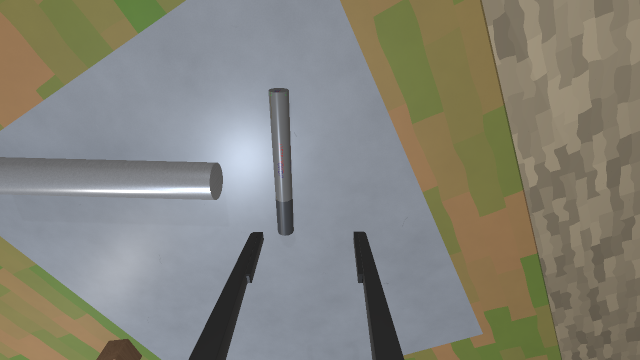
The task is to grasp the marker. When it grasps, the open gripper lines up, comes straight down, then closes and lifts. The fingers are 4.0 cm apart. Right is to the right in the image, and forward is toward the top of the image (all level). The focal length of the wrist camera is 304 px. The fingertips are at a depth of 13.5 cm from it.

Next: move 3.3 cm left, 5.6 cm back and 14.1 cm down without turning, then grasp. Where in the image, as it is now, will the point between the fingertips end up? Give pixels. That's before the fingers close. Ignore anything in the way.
(282, 184)

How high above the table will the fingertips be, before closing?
0.4 cm

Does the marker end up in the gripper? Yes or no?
Yes
